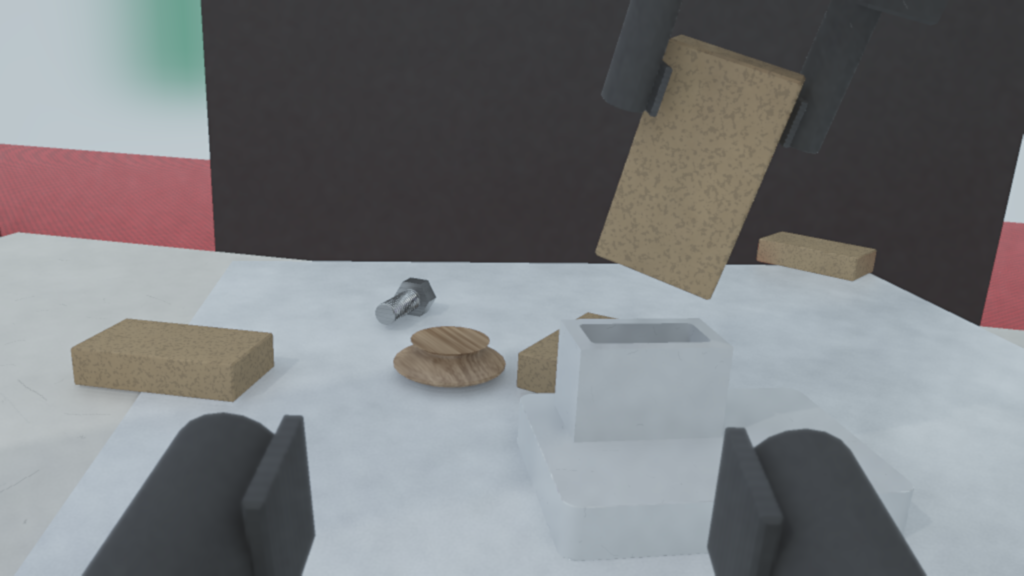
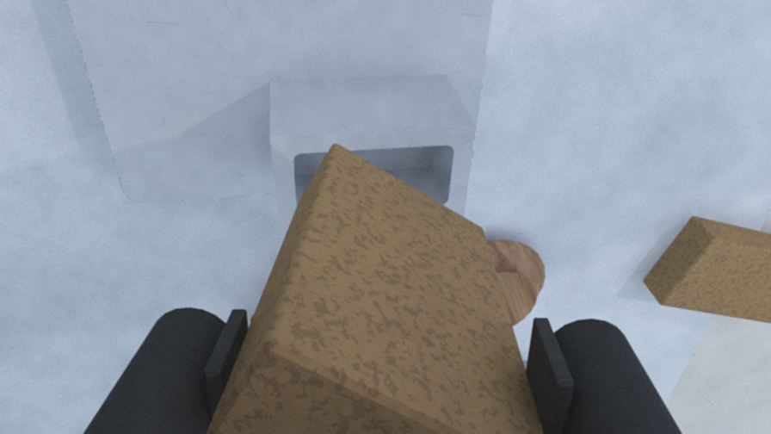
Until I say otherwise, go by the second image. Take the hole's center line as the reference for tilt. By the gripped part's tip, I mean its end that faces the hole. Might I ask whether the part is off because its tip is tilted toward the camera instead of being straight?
No
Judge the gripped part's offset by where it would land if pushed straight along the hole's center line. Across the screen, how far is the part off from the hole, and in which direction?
2 mm to the right
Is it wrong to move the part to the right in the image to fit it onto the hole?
Yes
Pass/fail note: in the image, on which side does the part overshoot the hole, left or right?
Right
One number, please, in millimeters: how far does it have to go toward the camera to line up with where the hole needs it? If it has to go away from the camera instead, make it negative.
-7 mm
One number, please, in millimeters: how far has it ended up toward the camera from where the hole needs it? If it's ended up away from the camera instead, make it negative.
+7 mm
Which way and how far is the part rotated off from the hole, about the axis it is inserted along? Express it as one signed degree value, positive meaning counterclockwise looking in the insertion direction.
-31°
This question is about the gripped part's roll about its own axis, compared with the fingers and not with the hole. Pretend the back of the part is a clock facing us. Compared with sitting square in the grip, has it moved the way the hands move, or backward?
It has moved the way the hands move, 30°.
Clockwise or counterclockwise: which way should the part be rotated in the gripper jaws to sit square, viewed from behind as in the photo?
Counterclockwise
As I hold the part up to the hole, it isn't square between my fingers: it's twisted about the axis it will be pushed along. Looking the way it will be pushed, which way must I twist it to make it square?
Counterclockwise
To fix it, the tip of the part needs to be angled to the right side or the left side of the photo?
It needs to be angled to the left side.
